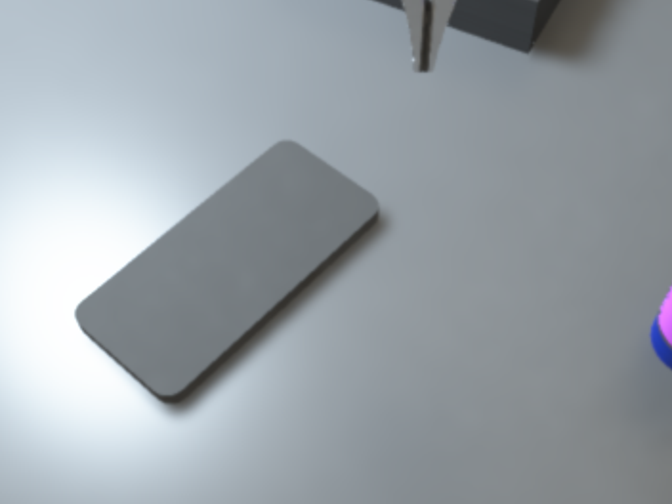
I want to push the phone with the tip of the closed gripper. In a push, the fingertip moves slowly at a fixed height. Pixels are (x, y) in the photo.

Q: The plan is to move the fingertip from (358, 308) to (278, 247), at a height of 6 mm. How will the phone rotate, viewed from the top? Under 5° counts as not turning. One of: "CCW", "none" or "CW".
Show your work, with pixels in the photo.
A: In the photo, it goes mostly left.
The center of mass is at (233, 261).
The push's line passes above the center of mass.
Pushing left, above the center of mass, turns it counterclockwise.
Answer: CCW
